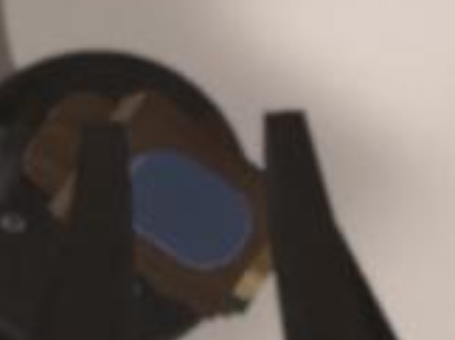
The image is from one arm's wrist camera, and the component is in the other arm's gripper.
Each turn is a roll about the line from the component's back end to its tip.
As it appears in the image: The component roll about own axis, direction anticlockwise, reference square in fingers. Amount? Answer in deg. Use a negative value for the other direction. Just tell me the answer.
-4.2
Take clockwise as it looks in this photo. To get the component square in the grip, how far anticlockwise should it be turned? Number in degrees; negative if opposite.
4.2
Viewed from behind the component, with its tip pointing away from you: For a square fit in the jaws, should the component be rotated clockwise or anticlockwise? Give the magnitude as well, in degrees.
clockwise, 4.2°
